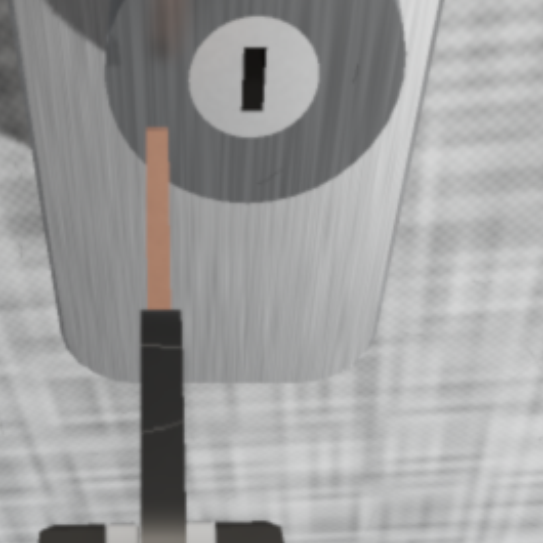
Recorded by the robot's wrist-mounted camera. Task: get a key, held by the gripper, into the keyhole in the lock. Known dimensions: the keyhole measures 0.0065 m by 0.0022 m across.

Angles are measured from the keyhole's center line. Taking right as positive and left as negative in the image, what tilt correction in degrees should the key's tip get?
2°

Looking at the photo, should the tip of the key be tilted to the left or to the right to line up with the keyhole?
To the right.

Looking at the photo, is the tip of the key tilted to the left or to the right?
To the left.

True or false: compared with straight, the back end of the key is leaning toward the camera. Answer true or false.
false

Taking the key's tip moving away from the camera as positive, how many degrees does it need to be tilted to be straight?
5°

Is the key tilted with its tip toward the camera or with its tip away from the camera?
It's tilted 5° with its tip toward the camera.

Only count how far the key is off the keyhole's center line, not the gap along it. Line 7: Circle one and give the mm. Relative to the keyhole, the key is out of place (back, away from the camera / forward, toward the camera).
Back, away from the camera, 1.1 mm

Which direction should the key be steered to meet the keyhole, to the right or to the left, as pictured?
It should be steered to the right.

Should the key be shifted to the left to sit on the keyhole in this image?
No
